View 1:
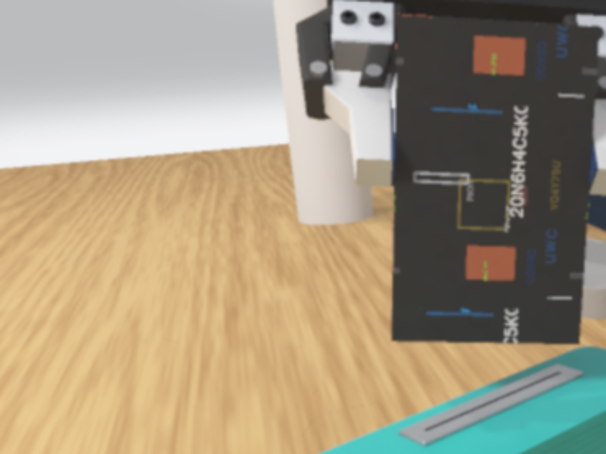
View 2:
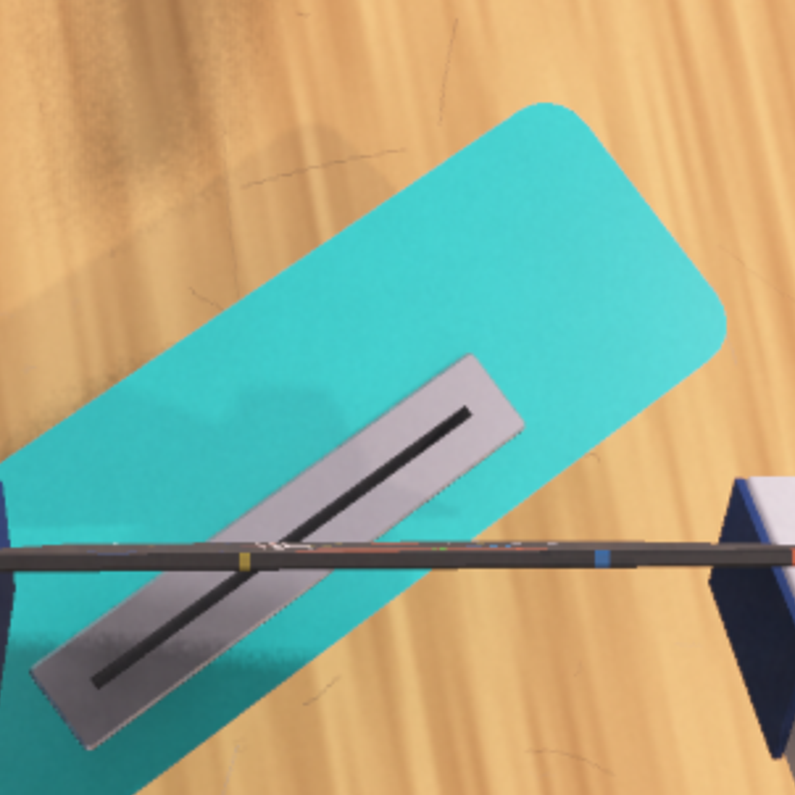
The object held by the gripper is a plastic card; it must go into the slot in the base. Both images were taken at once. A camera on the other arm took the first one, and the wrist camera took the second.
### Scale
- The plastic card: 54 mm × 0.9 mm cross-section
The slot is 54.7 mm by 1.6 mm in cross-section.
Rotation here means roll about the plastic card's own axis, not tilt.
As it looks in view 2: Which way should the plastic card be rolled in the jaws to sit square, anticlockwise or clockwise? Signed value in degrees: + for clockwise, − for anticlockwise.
0.0
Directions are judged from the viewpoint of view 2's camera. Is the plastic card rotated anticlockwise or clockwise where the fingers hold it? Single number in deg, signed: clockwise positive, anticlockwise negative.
0.0
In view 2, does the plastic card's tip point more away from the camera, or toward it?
Away
